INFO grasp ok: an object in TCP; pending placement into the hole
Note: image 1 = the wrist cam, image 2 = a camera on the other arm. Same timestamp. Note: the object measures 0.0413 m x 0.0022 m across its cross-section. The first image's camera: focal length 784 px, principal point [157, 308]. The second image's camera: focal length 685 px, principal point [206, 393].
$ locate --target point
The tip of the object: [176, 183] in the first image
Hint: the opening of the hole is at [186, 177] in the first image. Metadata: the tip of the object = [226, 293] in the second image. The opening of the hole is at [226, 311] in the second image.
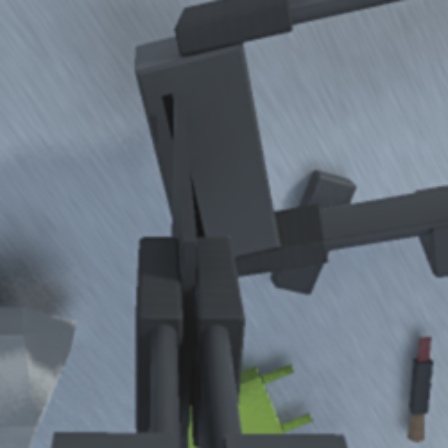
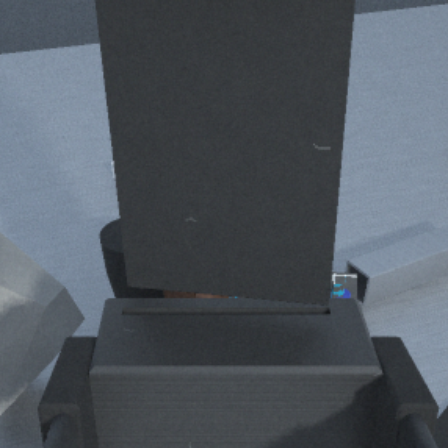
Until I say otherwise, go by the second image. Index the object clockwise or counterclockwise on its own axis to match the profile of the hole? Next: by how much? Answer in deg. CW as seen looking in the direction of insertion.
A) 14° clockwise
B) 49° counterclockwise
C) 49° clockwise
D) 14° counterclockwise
D

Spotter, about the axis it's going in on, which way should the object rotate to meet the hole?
Counterclockwise

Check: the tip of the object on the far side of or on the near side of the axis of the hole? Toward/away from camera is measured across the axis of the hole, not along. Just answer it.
far side

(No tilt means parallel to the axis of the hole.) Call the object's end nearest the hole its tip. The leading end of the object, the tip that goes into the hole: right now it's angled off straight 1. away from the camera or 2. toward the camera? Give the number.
2

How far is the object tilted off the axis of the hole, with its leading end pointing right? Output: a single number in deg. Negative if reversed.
2

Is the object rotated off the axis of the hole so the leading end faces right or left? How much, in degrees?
right, 2°

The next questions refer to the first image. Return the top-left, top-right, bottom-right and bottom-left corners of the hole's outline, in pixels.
[161, 96], [172, 93], [208, 250], [199, 253]

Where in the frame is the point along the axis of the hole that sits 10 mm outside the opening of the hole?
[188, 191]

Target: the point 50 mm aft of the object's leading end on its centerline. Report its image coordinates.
[182, 283]

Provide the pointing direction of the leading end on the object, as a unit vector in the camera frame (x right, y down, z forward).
[0.00, -0.52, 0.86]

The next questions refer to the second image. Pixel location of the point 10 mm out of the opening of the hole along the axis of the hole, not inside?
[227, 266]

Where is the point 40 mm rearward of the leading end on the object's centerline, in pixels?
[222, 81]

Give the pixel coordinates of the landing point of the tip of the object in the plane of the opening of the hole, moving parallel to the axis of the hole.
[225, 304]

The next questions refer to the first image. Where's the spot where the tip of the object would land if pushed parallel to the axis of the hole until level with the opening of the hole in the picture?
[176, 179]
